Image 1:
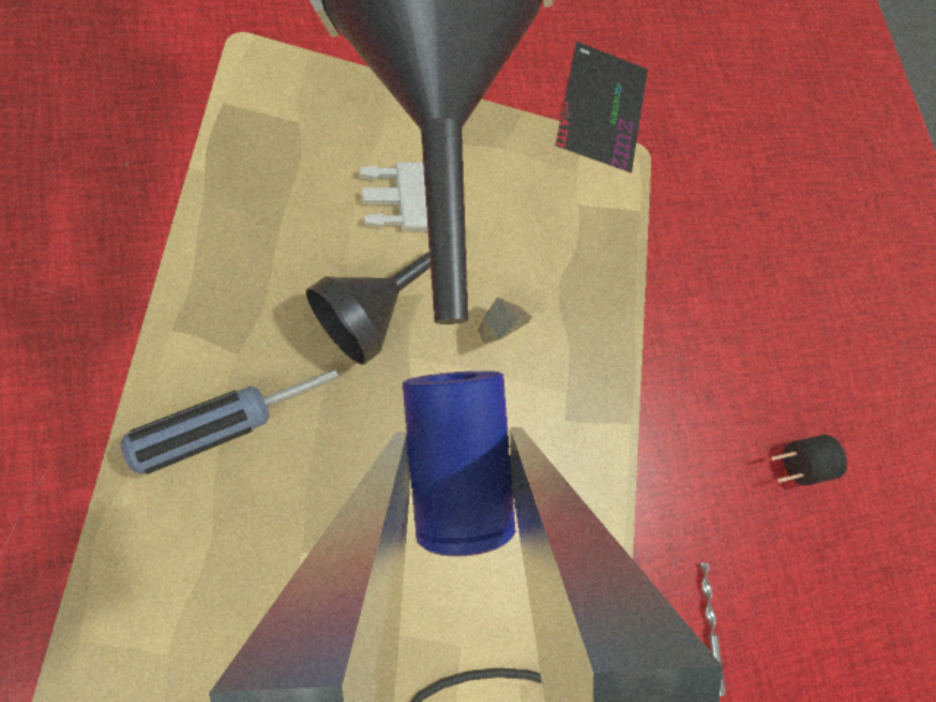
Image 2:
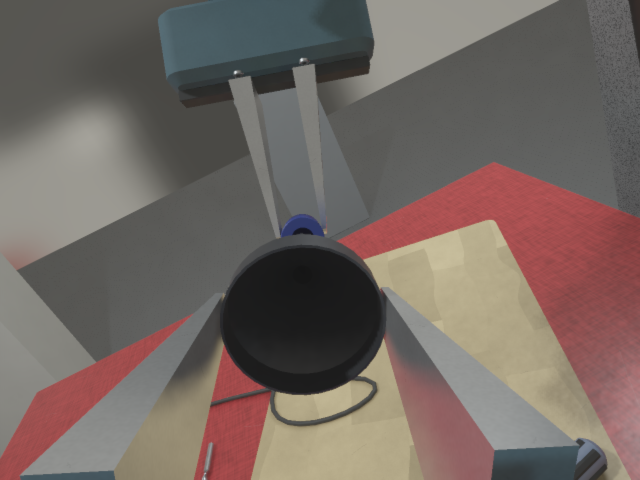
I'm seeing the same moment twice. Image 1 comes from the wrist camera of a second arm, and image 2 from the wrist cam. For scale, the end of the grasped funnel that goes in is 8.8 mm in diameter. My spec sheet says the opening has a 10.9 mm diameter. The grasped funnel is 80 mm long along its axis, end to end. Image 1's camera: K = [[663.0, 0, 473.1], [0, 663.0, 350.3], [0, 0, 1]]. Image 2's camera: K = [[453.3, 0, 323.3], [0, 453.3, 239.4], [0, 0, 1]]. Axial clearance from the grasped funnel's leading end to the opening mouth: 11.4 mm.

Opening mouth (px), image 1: (452, 377)
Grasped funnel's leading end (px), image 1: (451, 321)
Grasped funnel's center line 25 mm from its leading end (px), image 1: (445, 203)
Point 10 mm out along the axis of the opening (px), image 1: (448, 328)
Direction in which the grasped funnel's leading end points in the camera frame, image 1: [0.06, 0.99, -0.12]
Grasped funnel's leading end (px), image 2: (301, 241)
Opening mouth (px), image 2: (302, 238)
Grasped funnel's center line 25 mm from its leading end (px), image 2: (302, 259)
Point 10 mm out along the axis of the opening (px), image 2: (302, 240)
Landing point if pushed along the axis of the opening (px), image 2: (301, 238)
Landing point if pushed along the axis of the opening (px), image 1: (455, 376)
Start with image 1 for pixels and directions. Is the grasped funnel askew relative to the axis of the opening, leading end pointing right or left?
Left
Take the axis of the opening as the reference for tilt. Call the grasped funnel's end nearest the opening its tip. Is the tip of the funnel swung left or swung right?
It's swung left.
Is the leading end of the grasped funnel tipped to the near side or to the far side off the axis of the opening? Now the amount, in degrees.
11° to the near side
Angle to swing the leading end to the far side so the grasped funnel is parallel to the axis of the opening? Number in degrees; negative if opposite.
11
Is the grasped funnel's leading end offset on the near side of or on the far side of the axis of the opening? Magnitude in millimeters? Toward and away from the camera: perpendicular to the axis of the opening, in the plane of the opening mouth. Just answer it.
0.2 mm to the near side
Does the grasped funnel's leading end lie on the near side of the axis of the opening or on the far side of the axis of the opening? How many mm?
0.2 mm to the near side
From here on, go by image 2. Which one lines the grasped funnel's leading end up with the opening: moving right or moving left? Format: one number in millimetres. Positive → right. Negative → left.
0.6
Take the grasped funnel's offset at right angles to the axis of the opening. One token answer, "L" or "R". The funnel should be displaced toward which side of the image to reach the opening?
R
